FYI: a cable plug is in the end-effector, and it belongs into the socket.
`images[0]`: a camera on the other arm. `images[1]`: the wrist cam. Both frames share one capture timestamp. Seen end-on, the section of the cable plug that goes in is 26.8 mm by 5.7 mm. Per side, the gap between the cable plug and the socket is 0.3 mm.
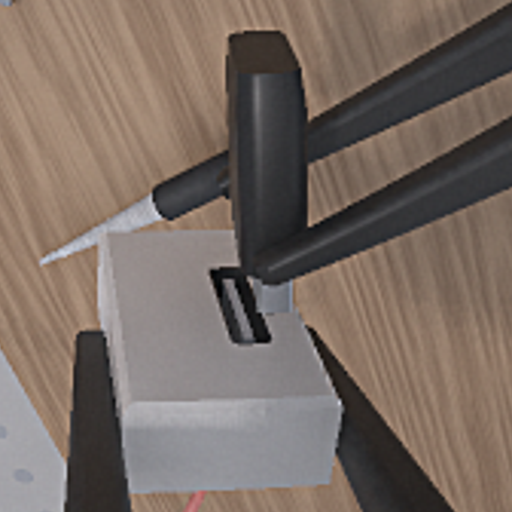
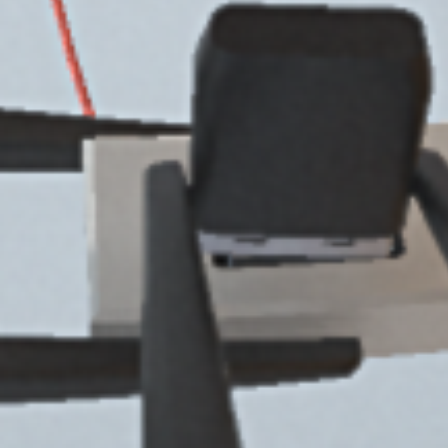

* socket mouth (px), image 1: (238, 303)
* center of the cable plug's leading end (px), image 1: (268, 275)
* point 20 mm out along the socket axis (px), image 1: (247, 196)
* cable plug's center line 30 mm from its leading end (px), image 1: (264, 104)
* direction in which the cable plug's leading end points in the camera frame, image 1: [0.10, 0.95, 0.30]
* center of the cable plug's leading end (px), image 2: (292, 240)
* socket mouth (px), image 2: (307, 244)
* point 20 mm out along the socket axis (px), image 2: (323, 159)
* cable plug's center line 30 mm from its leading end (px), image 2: (312, 83)
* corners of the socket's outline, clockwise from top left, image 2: (210, 232), (397, 221), (404, 255), (214, 267)
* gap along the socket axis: 7.1 mm
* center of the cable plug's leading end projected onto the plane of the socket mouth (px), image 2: (287, 268)
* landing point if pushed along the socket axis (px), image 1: (264, 312)
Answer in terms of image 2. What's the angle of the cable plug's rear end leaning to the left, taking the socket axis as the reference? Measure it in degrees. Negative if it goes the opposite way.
1
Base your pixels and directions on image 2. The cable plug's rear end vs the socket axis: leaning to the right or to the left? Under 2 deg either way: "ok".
ok
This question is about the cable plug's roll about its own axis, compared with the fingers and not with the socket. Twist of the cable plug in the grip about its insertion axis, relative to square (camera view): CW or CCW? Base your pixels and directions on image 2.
CW
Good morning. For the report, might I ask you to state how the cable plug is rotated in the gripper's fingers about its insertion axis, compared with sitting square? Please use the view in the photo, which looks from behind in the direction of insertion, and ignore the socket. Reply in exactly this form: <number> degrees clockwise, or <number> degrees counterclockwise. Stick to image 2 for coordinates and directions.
6 degrees clockwise
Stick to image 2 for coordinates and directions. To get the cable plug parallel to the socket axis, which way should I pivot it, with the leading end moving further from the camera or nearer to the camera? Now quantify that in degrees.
further, 6 deg
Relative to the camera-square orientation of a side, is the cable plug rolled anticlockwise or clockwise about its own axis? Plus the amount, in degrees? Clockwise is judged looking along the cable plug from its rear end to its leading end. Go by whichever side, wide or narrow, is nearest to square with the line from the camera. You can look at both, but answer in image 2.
anticlockwise, 7 deg
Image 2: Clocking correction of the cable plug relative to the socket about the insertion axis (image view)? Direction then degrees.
CCW 6 deg
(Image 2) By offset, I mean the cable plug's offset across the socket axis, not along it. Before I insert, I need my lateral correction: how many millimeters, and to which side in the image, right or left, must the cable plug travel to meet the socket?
2.2 mm, right
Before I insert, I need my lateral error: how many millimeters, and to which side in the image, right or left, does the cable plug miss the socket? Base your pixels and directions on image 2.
2.2 mm, left
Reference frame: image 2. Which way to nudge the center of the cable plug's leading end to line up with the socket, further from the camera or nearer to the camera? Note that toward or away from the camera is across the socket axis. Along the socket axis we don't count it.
further
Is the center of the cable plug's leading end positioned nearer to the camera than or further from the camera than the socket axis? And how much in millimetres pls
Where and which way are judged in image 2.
nearer, 4.7 mm
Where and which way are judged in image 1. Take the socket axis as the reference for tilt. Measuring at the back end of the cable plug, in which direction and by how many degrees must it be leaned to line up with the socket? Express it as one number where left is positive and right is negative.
-6°
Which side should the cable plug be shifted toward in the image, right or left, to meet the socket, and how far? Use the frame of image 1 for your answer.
Left, 4.7 mm
